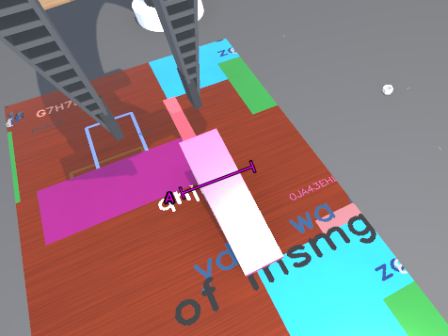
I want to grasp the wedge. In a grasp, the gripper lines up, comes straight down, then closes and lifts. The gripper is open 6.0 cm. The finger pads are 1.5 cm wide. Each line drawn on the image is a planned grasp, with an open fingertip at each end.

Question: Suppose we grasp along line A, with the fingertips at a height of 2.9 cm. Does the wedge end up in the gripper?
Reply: Yes.
